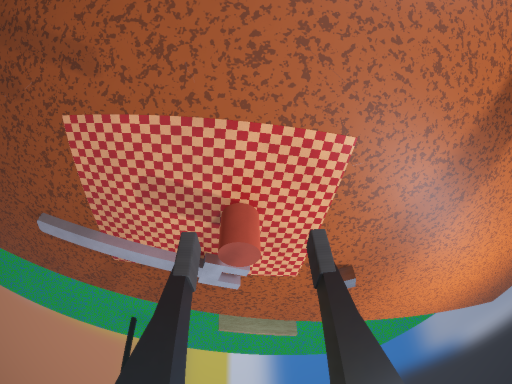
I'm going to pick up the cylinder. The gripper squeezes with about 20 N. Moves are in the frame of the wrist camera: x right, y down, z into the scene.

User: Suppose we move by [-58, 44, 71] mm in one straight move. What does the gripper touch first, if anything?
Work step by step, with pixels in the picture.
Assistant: Path of the gripper's tip: [253, 240] to [190, 271]
Height above the table: 87 mm to 59 mm
Nothing is in the way.
Answer: Nothing
